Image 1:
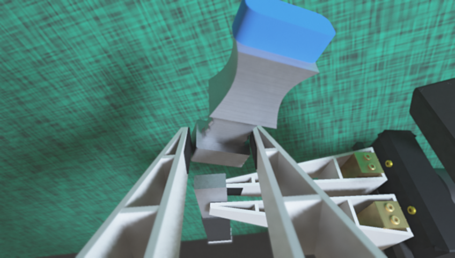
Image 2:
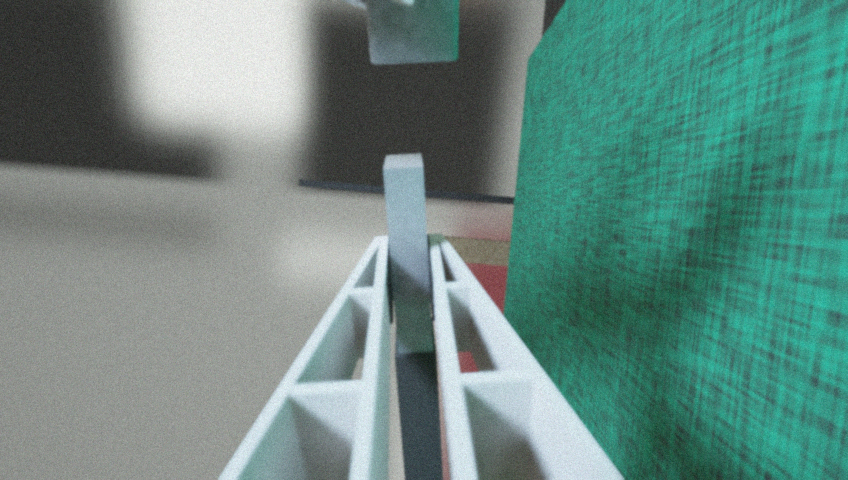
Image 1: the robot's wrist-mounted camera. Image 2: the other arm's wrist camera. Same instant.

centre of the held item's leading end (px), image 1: [216, 150]
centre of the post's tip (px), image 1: [209, 181]
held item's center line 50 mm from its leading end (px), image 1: [254, 80]
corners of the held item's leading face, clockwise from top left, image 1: [191, 133], [238, 140], [241, 167], [190, 161]
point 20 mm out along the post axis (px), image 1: [206, 164]
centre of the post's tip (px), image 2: [403, 160]
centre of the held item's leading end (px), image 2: [412, 40]
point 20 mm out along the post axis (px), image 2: [397, 75]
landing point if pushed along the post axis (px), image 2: [419, 163]
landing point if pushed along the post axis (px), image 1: [219, 174]

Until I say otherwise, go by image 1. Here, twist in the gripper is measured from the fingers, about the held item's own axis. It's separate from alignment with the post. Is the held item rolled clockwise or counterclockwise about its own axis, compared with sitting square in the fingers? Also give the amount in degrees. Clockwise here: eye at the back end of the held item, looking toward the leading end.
0°

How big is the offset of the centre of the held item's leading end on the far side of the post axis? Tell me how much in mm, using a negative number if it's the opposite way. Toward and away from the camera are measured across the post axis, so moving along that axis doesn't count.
3

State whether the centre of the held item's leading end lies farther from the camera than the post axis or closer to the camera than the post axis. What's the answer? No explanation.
farther

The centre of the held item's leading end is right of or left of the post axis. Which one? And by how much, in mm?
right, 6 mm

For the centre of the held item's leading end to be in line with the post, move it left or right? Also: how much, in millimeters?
left, 6 mm

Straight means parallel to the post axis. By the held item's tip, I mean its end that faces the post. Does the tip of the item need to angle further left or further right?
Further right

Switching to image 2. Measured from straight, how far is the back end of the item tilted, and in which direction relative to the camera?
21°, toward the camera
